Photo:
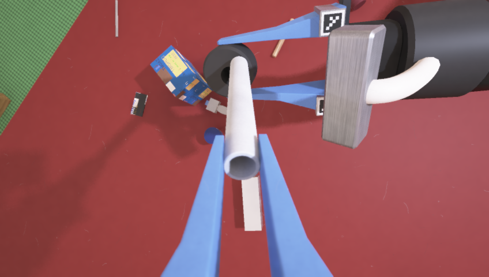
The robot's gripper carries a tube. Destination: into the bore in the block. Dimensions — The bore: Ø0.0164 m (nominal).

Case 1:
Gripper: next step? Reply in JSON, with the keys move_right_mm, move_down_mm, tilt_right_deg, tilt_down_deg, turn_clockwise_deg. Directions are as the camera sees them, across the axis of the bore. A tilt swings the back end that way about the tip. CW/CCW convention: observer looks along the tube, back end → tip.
{"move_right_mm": -9.2, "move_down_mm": 11.3, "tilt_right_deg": -14, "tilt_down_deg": 0, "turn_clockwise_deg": 0}
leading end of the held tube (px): x=239, y=65
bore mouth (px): x=230, y=76
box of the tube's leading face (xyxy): [230, 56, 247, 73]
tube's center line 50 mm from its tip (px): x=239, y=89
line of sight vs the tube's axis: 17 deg
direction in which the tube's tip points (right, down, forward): [-0.03, -0.56, 0.83]
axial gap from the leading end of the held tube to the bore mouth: 0.0049 m
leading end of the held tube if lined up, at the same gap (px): x=228, y=78
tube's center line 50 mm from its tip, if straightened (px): x=220, y=88
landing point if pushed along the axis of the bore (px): x=240, y=63
